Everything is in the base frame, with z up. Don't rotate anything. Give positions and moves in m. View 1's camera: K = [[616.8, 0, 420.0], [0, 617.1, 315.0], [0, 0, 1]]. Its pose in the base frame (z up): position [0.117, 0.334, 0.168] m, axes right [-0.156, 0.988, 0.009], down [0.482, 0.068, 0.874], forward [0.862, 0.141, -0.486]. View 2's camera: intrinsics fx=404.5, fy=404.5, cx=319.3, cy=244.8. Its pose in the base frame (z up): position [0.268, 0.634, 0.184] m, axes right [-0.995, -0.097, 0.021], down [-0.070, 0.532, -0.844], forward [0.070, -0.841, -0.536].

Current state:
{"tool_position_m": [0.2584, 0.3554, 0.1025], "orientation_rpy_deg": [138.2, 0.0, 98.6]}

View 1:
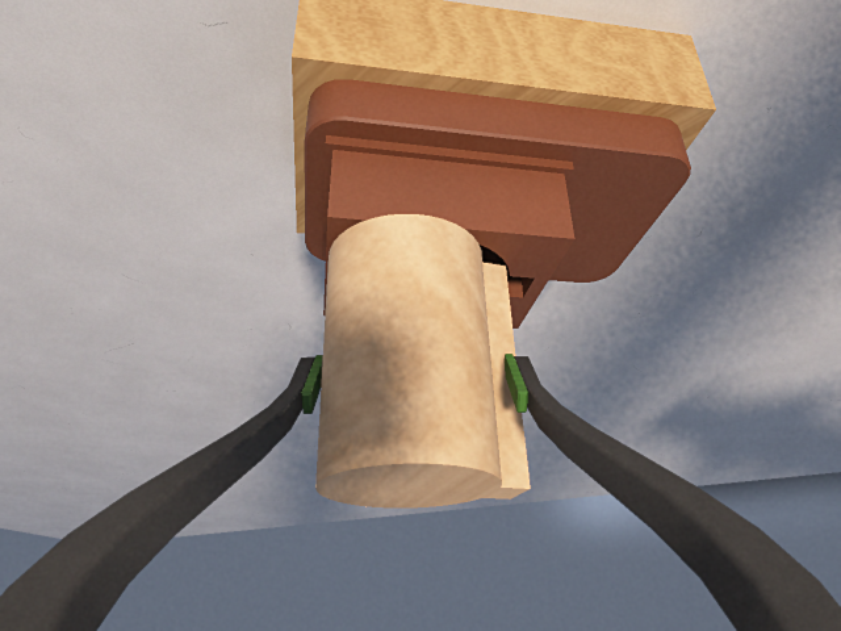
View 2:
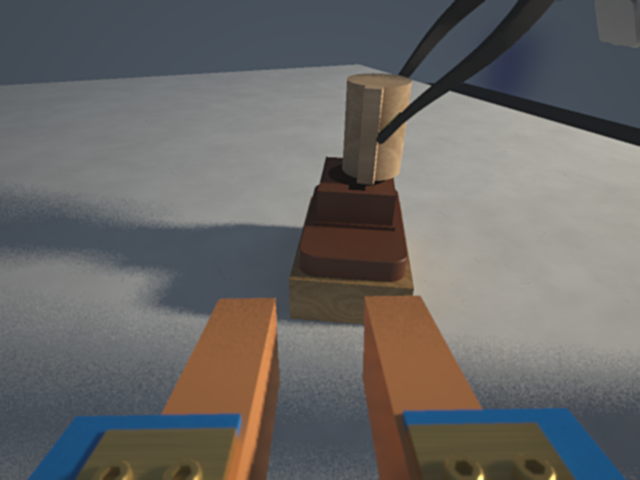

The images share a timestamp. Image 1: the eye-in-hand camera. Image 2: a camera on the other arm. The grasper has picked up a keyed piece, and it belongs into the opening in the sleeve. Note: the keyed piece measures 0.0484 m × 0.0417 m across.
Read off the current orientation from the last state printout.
[138.2, 0.0, 98.6]
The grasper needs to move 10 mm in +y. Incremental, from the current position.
[0.0000, 0.0100, 0.0000]
